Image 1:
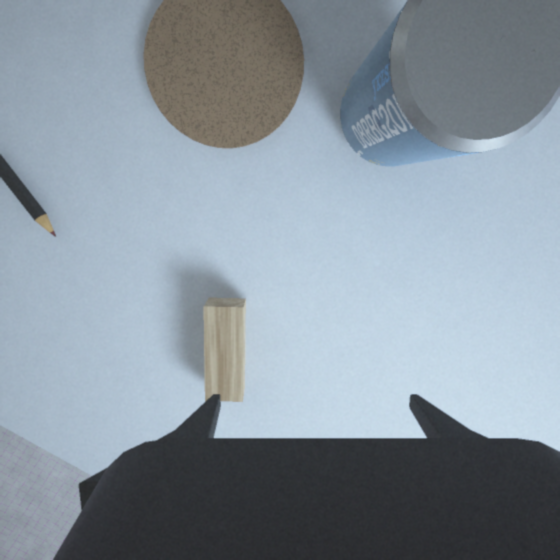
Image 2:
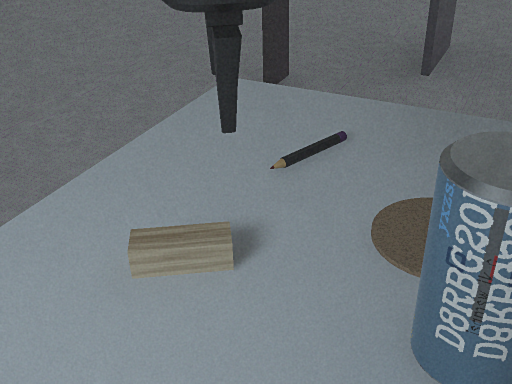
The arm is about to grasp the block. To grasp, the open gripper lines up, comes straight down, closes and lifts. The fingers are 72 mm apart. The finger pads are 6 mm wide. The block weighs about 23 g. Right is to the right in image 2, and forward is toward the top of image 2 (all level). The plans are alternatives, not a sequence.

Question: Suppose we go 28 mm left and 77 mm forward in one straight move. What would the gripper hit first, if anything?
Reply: Nothing

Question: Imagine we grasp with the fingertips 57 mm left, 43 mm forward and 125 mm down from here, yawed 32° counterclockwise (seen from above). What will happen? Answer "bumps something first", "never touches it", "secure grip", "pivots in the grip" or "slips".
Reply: secure grip

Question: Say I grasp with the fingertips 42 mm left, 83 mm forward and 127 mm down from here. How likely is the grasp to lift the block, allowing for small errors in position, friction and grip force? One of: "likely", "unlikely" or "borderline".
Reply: unlikely

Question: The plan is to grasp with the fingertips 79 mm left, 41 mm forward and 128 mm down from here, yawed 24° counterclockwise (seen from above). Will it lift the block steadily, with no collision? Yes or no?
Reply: No

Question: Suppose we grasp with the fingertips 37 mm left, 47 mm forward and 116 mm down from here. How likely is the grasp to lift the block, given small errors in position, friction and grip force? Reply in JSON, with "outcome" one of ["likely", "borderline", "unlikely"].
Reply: {"outcome": "borderline"}

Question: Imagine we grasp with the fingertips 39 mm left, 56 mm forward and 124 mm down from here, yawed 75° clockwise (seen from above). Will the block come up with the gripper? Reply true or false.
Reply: false

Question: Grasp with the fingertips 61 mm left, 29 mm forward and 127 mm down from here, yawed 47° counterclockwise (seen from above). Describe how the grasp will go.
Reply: It slips out as the fingers close.

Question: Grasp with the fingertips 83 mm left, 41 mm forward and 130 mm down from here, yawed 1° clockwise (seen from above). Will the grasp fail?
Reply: Yes

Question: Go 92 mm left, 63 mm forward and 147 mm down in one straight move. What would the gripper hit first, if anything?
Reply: The table

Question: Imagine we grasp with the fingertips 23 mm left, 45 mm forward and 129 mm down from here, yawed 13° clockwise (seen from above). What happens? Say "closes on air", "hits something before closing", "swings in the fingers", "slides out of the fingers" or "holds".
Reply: holds

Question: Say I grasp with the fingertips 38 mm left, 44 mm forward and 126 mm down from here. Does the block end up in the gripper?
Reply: Yes.

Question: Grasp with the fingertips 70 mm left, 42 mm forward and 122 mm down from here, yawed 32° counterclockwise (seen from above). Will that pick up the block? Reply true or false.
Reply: false

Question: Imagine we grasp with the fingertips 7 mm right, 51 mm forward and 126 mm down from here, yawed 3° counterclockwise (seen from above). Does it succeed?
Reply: No.

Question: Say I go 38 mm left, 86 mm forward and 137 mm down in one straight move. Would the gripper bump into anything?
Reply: Yes
